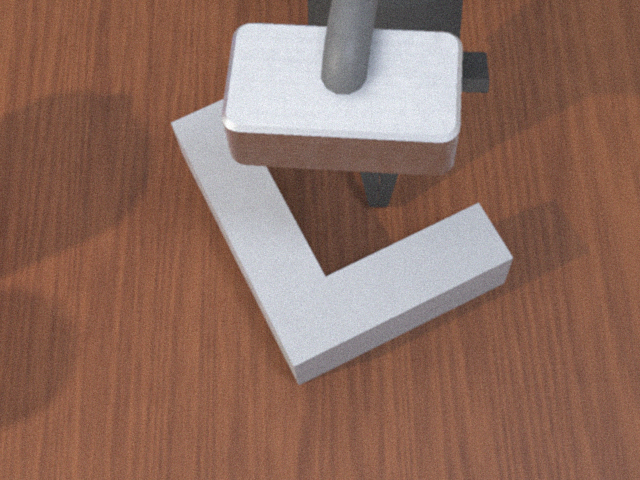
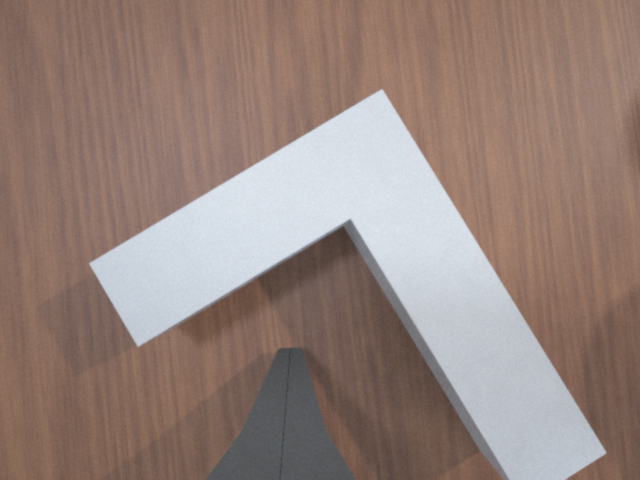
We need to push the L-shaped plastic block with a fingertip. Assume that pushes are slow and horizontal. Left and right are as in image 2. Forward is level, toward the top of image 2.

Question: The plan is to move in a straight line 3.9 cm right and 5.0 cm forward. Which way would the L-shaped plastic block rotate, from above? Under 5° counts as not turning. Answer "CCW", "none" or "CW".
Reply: none
